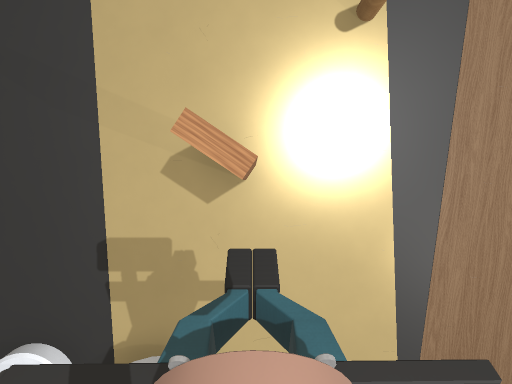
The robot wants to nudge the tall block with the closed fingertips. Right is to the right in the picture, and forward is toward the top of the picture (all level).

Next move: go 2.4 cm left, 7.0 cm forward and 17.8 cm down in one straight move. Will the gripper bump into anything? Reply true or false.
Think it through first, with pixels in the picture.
Path of the gripper's tip: [252, 265] to [227, 144]
Height above the table: 21.1 cm to 3.3 cm
After 9.4 cm, a finger hits the tall block at [242, 179].
Answer: true
